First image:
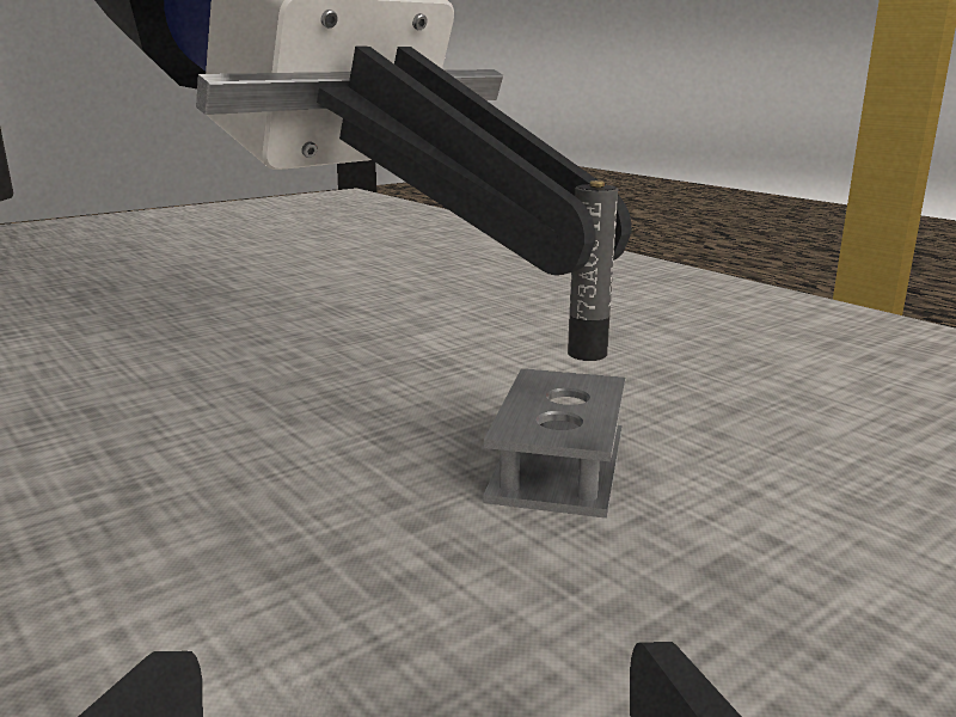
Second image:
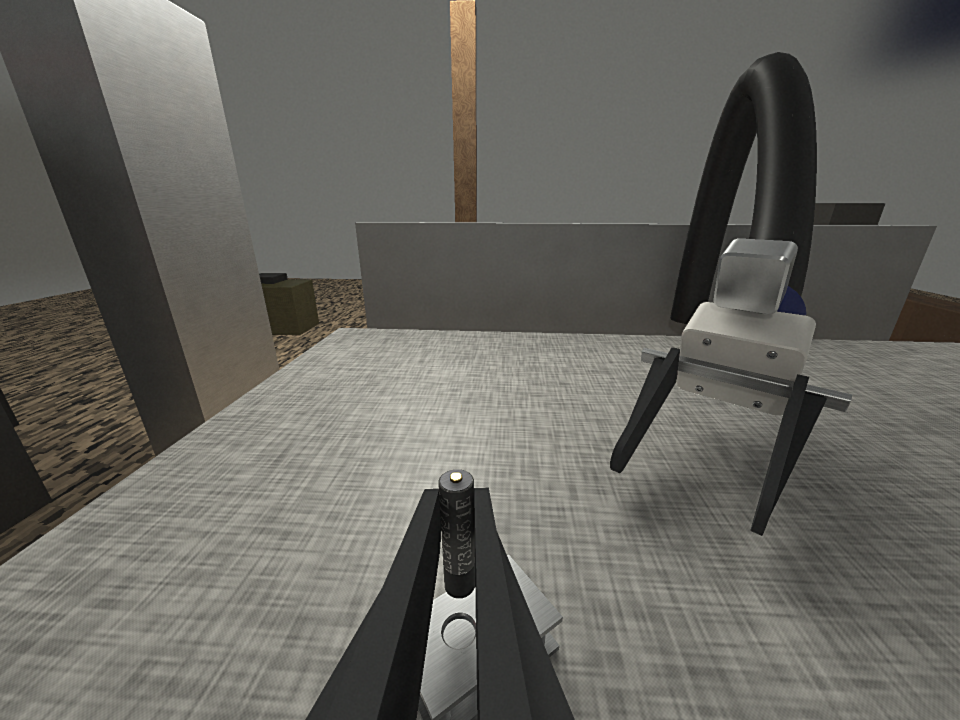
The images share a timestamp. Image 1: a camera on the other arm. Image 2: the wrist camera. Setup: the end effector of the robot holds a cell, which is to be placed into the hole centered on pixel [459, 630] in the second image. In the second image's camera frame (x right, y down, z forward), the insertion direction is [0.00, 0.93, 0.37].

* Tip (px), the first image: (587, 355)
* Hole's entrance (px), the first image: (568, 396)
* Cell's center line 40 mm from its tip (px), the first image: (595, 203)
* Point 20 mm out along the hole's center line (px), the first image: (571, 326)
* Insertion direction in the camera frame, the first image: [-0.01, 0.94, 0.34]
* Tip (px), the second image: (459, 584)
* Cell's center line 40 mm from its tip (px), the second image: (456, 490)
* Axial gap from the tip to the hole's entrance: 14 mm
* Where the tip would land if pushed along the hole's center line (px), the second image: (460, 612)
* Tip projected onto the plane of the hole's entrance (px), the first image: (584, 402)
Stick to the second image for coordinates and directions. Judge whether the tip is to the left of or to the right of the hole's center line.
Right
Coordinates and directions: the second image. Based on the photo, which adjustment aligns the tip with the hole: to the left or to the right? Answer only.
Left
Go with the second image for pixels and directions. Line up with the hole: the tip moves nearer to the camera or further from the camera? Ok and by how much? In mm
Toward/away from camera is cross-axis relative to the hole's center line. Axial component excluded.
Nearer, 6 mm
